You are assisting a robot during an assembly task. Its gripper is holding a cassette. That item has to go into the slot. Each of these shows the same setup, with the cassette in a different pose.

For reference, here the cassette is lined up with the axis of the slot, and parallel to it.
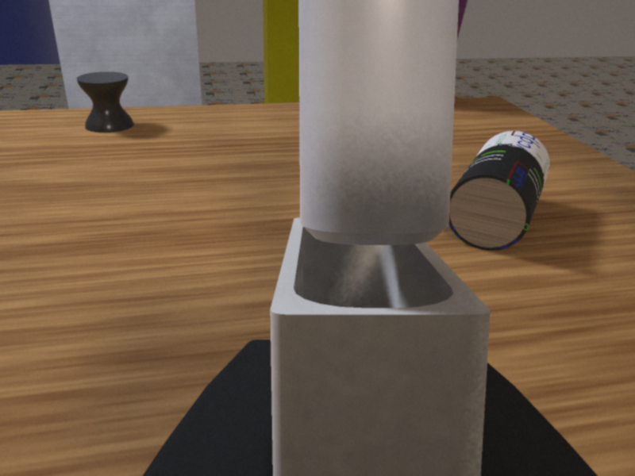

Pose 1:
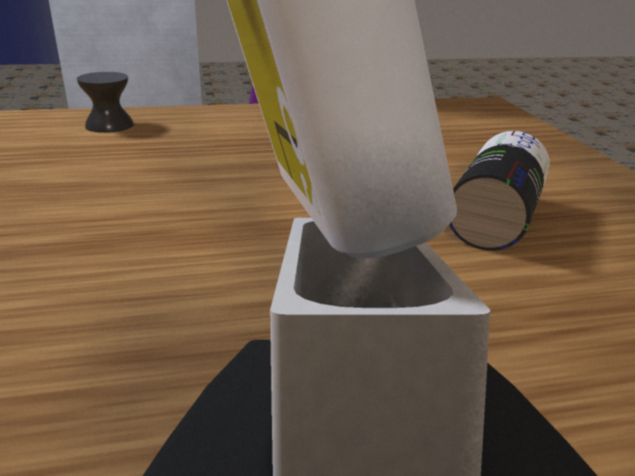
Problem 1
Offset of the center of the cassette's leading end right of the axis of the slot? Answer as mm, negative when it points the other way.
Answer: -1.3
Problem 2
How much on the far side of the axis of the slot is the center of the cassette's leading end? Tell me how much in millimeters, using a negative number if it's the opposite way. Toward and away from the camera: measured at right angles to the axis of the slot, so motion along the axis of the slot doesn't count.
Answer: 7.5
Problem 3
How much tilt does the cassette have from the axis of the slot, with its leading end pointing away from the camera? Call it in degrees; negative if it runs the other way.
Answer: 12
